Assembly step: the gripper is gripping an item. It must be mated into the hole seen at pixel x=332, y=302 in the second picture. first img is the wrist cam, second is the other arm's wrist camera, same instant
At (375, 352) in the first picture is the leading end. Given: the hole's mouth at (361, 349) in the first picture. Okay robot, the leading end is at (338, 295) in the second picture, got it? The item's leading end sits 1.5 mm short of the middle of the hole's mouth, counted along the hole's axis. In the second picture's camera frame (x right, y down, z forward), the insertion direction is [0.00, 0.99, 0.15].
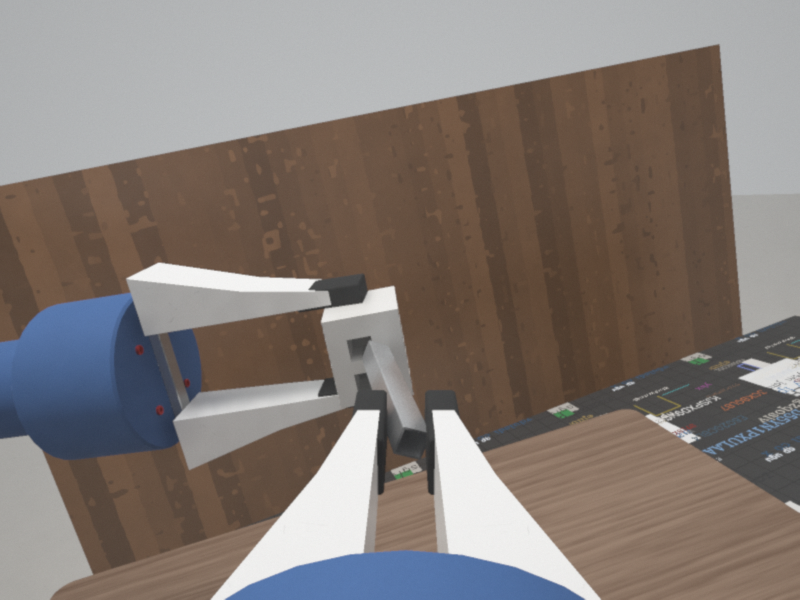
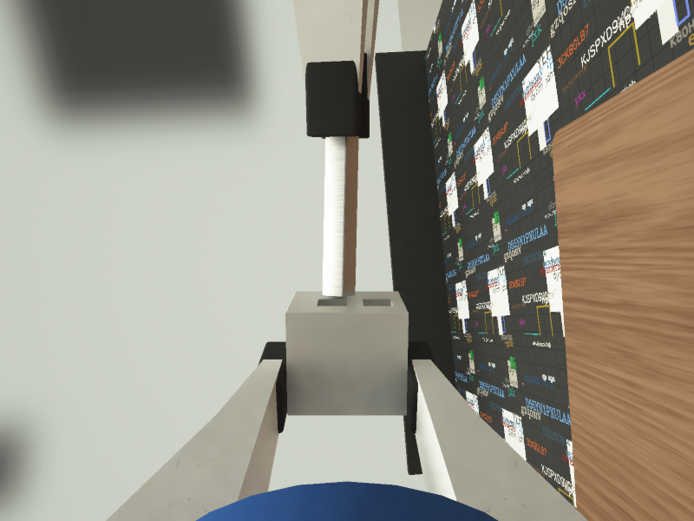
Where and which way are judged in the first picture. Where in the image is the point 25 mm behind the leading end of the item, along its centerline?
(384, 374)
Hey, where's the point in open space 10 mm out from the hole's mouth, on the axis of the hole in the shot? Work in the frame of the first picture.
(360, 357)
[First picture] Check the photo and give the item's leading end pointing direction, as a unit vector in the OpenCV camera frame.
[-0.19, -0.27, 0.94]
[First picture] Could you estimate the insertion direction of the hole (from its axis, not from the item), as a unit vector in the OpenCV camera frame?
[-0.05, -0.28, 0.96]
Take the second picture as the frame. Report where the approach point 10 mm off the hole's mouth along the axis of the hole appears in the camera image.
(332, 277)
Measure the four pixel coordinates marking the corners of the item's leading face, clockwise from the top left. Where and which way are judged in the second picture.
(321, 295), (334, 293), (355, 295), (343, 296)
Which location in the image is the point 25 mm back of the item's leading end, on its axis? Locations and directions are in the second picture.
(340, 232)
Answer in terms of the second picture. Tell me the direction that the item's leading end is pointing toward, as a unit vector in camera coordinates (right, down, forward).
[-0.02, 1.00, 0.01]
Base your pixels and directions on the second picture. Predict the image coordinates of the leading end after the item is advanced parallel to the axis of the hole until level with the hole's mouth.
(338, 298)
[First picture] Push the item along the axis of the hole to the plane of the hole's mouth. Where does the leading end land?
(375, 351)
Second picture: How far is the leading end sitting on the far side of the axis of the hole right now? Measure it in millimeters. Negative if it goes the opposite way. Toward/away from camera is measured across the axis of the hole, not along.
6.2
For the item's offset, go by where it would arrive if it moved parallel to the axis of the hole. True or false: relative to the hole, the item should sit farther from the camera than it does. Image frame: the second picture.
False
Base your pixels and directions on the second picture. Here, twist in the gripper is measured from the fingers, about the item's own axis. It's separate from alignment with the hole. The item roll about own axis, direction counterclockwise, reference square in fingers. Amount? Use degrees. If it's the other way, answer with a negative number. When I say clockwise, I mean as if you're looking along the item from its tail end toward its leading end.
-21.1
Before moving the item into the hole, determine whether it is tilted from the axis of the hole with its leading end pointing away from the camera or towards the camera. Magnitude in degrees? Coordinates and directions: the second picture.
7.9 degrees towards
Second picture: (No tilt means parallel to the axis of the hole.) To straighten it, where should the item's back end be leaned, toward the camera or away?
It should be leaned toward the camera.
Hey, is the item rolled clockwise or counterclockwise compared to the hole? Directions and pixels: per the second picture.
Clockwise
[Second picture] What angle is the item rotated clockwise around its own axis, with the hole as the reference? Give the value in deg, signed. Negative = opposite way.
30.9
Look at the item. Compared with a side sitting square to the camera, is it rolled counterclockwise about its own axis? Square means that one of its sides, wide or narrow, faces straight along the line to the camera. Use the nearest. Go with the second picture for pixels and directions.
No
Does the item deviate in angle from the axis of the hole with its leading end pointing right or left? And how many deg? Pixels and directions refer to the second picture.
1.5 degrees left
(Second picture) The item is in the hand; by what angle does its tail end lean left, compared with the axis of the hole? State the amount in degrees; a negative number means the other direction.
-1.5
